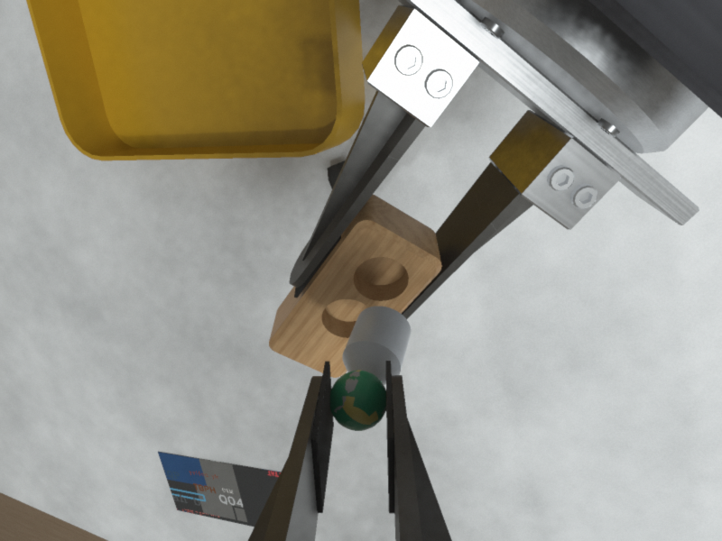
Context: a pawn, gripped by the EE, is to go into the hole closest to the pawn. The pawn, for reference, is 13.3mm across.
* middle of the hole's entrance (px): (380, 279)
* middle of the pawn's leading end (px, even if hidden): (384, 326)
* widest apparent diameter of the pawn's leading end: 51 px
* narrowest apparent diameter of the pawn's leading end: 37 px
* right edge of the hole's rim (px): (408, 279)
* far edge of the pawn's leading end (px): (384, 344)
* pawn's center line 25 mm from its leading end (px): (355, 408)
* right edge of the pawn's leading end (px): (409, 330)
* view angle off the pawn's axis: 44 deg
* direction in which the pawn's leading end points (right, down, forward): [0.27, -0.57, 0.78]
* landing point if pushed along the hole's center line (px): (383, 285)
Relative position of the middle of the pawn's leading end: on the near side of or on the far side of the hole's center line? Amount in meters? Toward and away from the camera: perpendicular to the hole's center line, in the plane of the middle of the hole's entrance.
far side, 0.0020 m
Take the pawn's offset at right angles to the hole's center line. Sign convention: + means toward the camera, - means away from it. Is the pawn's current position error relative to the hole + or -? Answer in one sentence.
The error is -.
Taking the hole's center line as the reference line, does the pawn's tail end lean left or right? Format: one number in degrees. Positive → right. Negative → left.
-14
